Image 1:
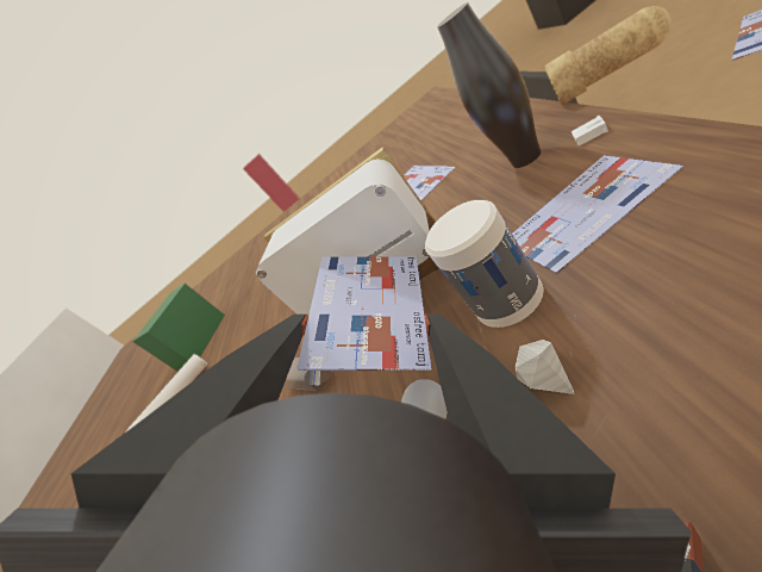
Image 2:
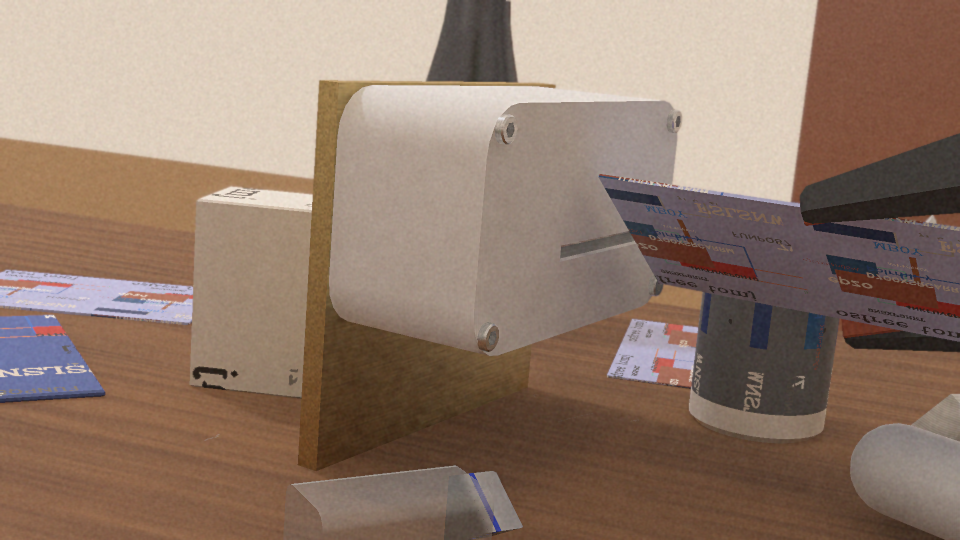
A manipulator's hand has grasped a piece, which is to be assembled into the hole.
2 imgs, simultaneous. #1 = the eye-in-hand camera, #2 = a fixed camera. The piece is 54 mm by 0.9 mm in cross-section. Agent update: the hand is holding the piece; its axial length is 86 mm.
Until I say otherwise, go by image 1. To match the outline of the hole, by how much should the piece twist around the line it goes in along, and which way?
Anticlockwise, 36°.
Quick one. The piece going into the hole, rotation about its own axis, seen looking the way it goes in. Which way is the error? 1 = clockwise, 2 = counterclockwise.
1
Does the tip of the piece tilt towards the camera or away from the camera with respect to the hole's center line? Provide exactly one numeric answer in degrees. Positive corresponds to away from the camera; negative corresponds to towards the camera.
0
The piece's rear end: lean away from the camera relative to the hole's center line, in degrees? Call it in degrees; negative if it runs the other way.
0
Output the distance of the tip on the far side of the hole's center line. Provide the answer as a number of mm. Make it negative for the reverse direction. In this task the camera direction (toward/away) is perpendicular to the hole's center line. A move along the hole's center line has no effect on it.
-2.7
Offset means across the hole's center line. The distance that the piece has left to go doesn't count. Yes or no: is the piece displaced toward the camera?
Yes
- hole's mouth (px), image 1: (371, 257)
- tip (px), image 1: (369, 257)
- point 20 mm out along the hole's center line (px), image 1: (371, 276)
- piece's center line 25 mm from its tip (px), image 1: (368, 282)
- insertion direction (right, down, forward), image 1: [0.00, -0.59, 0.81]
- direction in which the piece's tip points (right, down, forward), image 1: [0.00, -0.59, 0.81]
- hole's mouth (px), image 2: (613, 241)
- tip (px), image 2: (630, 232)
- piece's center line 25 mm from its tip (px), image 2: (721, 247)
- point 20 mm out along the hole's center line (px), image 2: (684, 254)
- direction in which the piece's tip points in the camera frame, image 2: [-0.84, -0.18, 0.51]
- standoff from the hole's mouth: 4.3 mm
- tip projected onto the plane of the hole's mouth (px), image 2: (615, 229)
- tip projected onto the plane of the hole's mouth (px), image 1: (369, 253)
